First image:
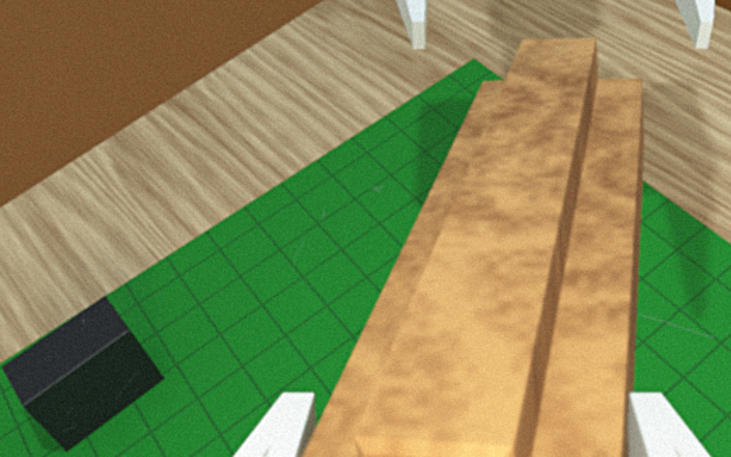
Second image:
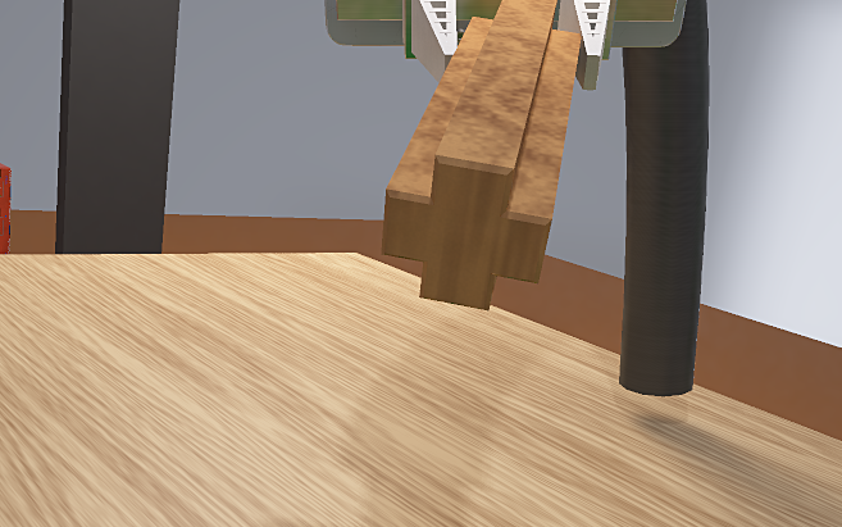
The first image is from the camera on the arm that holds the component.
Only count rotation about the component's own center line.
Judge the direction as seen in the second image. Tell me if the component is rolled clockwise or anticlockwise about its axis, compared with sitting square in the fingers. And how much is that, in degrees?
clockwise, 5.3°
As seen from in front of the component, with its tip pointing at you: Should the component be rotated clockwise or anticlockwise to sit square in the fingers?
anticlockwise
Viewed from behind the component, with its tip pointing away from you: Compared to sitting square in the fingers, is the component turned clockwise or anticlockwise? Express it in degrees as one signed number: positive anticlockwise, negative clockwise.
+5.3
